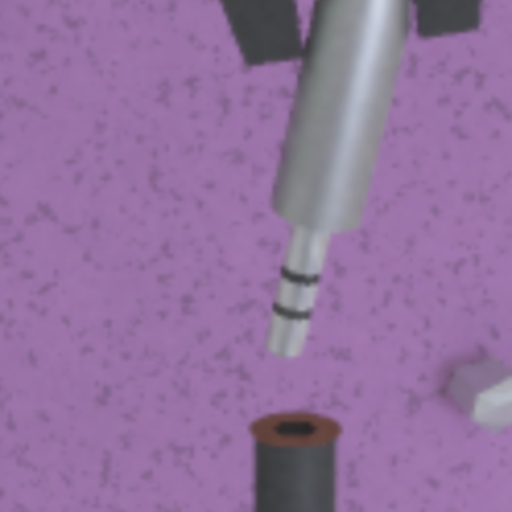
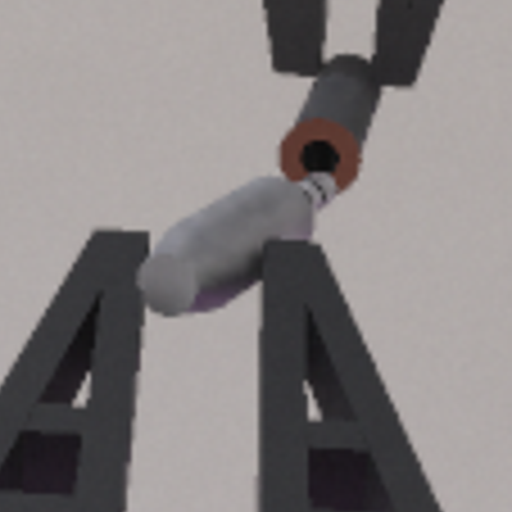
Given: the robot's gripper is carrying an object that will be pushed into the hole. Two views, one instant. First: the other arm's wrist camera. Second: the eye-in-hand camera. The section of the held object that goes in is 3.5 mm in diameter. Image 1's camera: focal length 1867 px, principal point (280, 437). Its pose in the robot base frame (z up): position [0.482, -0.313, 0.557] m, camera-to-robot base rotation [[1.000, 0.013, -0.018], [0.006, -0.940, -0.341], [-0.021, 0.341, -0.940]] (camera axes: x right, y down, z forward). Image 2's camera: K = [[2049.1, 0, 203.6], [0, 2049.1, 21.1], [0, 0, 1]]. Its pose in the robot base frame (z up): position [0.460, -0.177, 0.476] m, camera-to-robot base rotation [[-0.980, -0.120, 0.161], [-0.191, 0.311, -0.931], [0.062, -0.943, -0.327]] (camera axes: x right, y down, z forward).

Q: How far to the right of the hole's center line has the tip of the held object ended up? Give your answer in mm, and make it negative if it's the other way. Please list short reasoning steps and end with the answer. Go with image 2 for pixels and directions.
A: Leading end at (321, 187), hole at (319, 158)
Gap along the axis ≈ 7.5 mm
Pushed straight in, it lands at (331, 162)
Its miss has a component of 12.7 px to the right
Scale that way ≈ 9.8 px/mm
Offset = 12.7 / 9.8 = 1.3 mm
So: +1.3

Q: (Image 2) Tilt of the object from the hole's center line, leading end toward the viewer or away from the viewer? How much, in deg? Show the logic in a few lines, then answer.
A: Leading end at (321, 187)
30 mm back along its center line: (209, 258)
If it were straight, that would be at (274, 309)
The difference has a component of 18.5 px toward the viewer
At about 10.71 px/mm, that's 18.5 / 10.71 = 1.7 mm
Its rear end leans asin(1.7 / 30) = 3° that way, so its leading end points away from the viewer
So: Away, 3 degrees
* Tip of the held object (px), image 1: (282, 352)
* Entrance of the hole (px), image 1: (295, 429)
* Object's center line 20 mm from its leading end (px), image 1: (330, 148)
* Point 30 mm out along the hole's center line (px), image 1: (298, 107)
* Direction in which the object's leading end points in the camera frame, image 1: [-0.20, 0.85, 0.48]
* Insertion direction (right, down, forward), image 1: [-0.01, 0.92, 0.38]
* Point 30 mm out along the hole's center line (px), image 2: (274, 270)
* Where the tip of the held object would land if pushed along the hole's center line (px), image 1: (281, 427)
